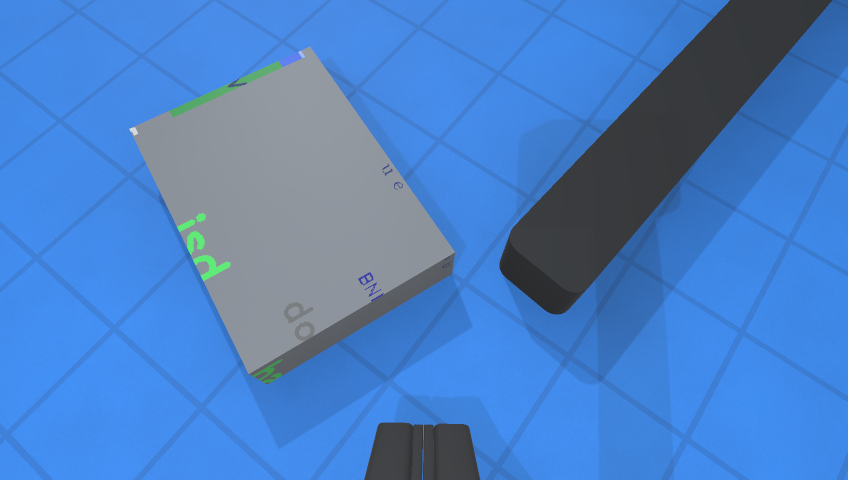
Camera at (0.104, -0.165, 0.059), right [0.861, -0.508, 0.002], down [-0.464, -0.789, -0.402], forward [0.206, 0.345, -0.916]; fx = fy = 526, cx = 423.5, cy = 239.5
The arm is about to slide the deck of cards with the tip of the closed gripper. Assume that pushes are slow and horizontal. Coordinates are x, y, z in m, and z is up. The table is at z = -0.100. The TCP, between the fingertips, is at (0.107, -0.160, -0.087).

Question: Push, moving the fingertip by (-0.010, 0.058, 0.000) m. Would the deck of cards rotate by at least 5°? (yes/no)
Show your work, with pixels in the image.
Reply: The push goes from (423, 448) to (293, 284).
In the image, it goes mostly up.
The center of mass is at (290, 201). Projected to the push's height, it's at (288, 196).
The push's line passes left of the center of mass.
Pushing up, left of the center of mass, turns it clockwise.
Answer: yes

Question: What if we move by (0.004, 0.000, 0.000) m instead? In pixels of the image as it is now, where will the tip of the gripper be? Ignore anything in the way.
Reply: (437, 439)
